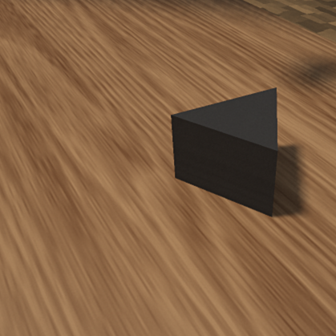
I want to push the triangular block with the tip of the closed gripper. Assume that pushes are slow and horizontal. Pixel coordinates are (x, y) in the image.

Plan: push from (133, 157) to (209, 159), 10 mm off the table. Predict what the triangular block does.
It slides along with almost no turn.
